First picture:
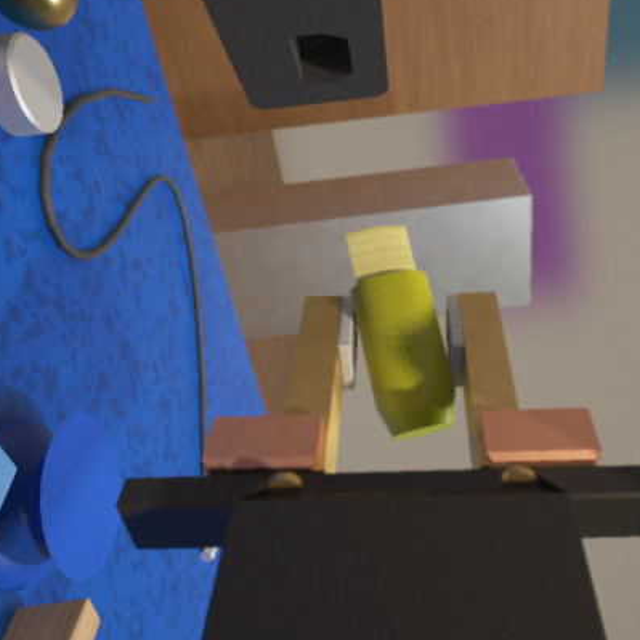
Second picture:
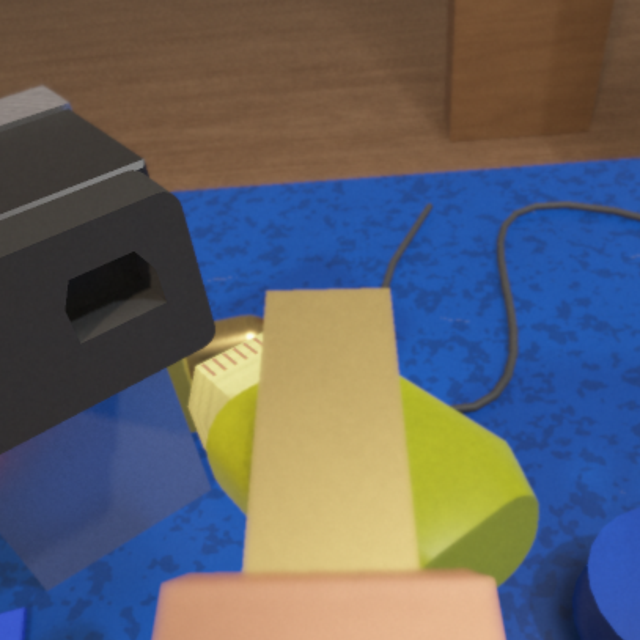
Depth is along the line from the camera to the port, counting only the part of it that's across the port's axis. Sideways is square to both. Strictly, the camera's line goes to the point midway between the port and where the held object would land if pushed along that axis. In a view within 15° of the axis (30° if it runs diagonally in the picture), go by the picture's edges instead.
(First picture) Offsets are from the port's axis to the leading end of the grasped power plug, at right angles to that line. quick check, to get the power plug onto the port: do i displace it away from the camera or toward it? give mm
toward the camera, 1.8 mm
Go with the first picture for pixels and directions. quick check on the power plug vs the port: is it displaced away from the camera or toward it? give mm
away from the camera, 1.8 mm
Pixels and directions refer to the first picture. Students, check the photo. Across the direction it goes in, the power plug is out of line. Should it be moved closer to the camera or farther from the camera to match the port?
Closer
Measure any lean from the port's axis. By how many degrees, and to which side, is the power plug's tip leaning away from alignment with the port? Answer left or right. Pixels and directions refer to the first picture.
6 degrees, left
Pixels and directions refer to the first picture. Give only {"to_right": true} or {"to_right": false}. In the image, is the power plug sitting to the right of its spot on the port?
{"to_right": true}
